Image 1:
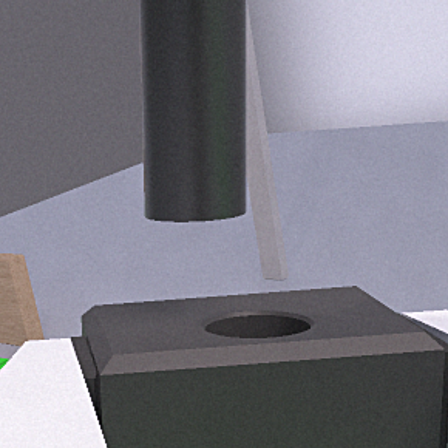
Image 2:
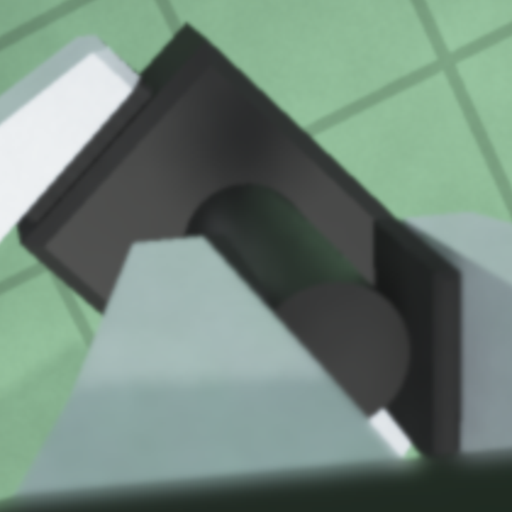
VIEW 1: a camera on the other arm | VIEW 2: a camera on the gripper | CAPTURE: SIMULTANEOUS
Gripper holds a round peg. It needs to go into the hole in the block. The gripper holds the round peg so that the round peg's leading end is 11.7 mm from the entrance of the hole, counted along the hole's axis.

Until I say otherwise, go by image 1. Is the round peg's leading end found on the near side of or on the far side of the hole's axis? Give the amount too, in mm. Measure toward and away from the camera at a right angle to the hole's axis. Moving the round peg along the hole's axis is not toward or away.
far side, 4.2 mm

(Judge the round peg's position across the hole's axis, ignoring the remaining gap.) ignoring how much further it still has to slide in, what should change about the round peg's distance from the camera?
make it closer
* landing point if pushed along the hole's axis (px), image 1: (196, 316)
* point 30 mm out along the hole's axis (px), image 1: (257, 35)
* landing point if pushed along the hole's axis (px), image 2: (223, 216)
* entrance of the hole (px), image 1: (257, 323)
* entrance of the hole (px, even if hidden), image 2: (227, 295)
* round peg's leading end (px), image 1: (195, 214)
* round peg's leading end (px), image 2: (244, 244)
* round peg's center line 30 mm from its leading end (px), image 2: (315, 337)
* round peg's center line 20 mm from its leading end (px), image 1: (192, 22)

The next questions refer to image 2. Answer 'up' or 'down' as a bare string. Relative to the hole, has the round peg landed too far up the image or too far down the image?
up

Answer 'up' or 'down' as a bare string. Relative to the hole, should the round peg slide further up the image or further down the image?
down
